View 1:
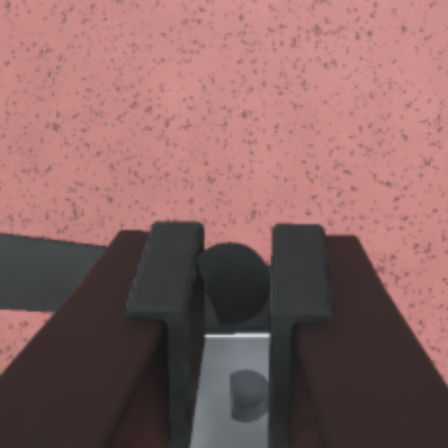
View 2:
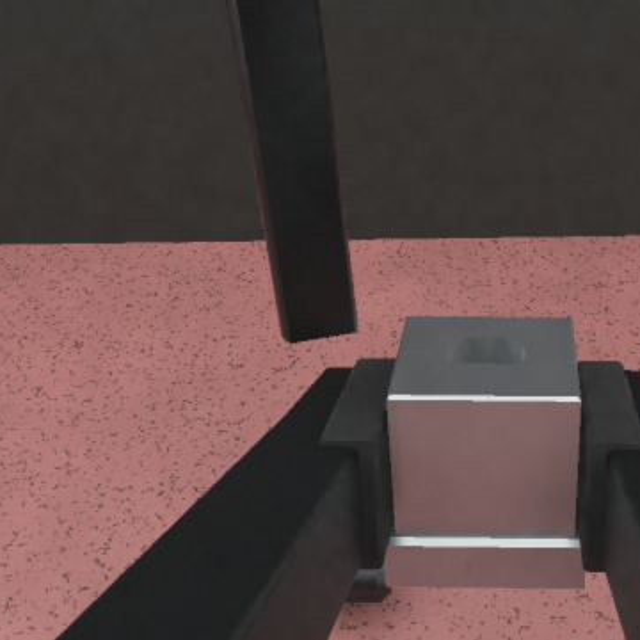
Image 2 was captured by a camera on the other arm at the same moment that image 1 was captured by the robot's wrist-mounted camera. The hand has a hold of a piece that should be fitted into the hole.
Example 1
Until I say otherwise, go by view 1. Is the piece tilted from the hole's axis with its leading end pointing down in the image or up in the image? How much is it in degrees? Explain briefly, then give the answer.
Leading end at [243, 283]
50 mm back along its center line: [234, 283]
If it were straight, that would be at [234, 297]
The difference has a component of 13.9 px up in the image
At about 7.49 px/mm, that's 13.9 / 7.49 = 1.9 mm
Its back end leans asin(1.9 / 50) = 2° that way, so its leading end points down in the image
Final answer: Down, 2°
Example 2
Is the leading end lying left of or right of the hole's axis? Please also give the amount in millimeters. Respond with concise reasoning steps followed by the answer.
Leading end at [243, 283], hole at [245, 396]
Gap along the axis ≈ 3.2 mm
Pushed straight in, it lands at [243, 283]
Its miss has a component of 1.8 px left
Scale that way ≈ 5.47 px/mm
Offset = 1.8 / 5.47 = 0.3 mm
Final answer: Left, 0.3 mm
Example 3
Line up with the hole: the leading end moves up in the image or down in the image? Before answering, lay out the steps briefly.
Leading end at [243, 283], hole at [245, 396]
Gap along the axis ≈ 3.2 mm
Pushed straight in, it lands at [243, 283]
Its miss has a component of 113.0 px up in the image
Scale that way ≈ 5.45 px/mm
Offset = 113.0 / 5.45 = 20.7 mm
Final answer: Down
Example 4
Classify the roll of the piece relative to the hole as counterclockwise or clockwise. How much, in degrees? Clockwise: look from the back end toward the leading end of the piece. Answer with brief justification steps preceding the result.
Across its leading end, its midline runs from [234, 258] to [252, 308]
Matched to the hole, that would run from [243, 257] to [243, 310]
So it's rolled about 19° counterclockwise
Final answer: Counterclockwise, 19°
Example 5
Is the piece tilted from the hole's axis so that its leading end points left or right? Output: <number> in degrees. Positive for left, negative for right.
0
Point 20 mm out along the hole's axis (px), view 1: [243, 412]
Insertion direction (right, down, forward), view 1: [-0.01, -0.08, 1.00]
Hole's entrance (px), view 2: [486, 353]
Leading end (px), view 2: [319, 329]
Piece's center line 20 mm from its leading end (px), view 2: [297, 170]
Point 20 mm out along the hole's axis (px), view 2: [485, 198]
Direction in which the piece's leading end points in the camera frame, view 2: [0.03, 0.86, 0.51]
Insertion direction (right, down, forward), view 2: [-0.01, 0.86, 0.52]
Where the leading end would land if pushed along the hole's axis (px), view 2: [322, 352]
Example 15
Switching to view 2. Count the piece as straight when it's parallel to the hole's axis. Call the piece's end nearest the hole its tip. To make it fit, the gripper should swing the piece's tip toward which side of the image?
Left
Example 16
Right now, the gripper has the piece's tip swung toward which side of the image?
Right
